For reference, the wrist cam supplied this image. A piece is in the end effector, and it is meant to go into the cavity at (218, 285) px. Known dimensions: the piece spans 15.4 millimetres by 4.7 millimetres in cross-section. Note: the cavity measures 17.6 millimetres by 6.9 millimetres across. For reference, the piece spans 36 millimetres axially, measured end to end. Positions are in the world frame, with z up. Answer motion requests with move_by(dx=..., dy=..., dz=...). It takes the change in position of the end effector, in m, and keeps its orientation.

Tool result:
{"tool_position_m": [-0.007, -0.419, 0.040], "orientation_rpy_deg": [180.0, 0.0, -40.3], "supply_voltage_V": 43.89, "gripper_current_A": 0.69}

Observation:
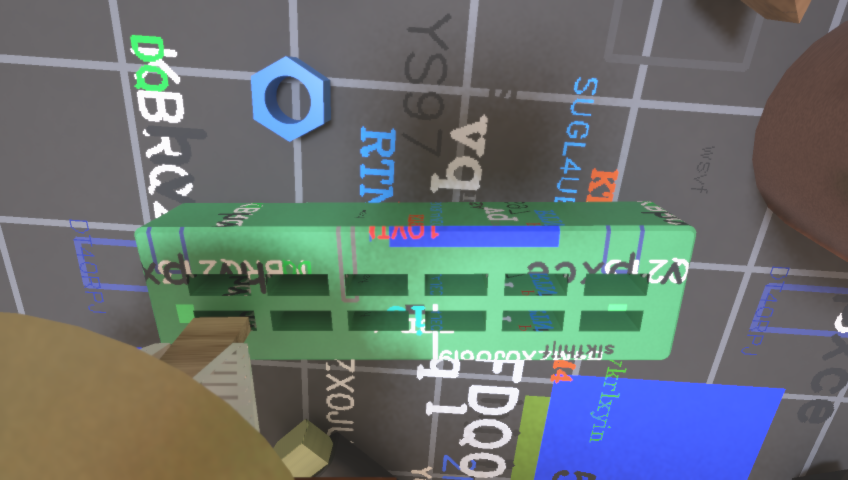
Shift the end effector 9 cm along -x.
move_by(dx=-0.090, dy=0.000, dz=0.000)
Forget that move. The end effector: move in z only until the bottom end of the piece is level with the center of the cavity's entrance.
move_by(dx=0.000, dy=0.000, dz=-0.002)
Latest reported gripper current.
0.69 A
